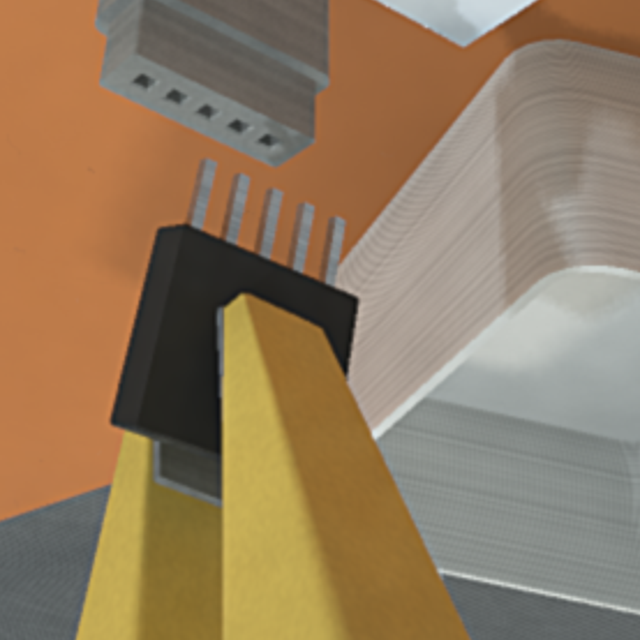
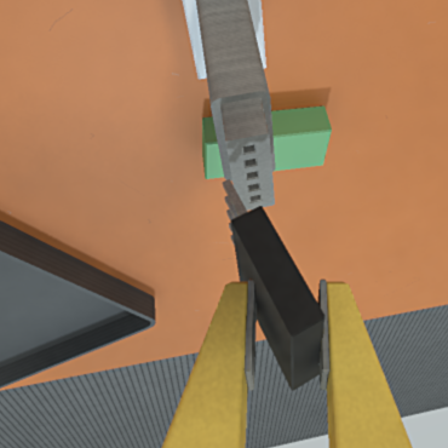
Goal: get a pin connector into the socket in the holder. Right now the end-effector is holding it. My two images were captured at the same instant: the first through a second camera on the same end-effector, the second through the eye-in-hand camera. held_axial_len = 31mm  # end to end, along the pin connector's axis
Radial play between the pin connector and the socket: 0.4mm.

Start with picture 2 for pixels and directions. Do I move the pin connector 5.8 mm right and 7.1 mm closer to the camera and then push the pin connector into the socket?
Not yet. That move goes the wrong way. Swing the pin connector's tail end 17° left, pivoting on its leading end. Move the pin connector 5.8 mm right and 7.1 mm farther from the camera. Then slide it straight in.
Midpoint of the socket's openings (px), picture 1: (208, 113)
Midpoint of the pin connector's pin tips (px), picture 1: (274, 190)
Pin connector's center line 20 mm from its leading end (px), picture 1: (241, 356)
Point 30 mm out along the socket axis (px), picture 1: (189, 331)
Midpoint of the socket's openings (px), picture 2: (252, 175)
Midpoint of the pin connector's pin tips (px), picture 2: (230, 210)
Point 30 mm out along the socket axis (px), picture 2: (277, 311)
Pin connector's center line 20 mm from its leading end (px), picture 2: (276, 298)
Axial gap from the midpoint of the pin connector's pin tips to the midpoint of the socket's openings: 11.4 mm
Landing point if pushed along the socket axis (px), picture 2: (223, 163)
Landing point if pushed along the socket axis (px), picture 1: (277, 114)
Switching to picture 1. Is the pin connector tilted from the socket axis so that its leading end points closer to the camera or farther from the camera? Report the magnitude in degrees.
15° closer
